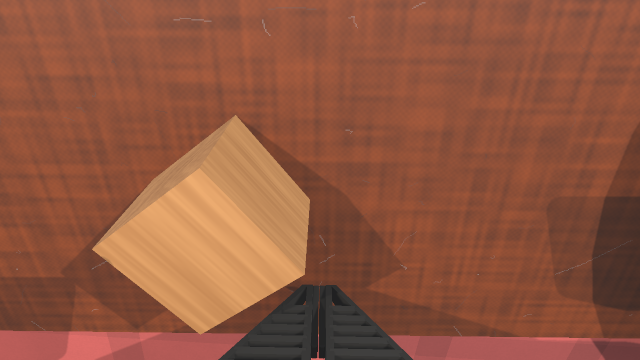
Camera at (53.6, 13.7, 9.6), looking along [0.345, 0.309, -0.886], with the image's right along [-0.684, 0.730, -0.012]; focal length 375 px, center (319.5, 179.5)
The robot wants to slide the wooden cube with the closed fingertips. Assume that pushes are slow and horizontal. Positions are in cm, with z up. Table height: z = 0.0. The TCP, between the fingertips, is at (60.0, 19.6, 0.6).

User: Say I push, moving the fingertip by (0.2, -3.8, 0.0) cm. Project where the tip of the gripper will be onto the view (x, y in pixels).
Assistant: (219, 226)

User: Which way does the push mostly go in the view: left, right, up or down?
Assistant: left

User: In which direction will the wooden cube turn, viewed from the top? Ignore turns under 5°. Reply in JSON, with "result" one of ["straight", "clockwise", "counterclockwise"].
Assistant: {"result": "clockwise"}
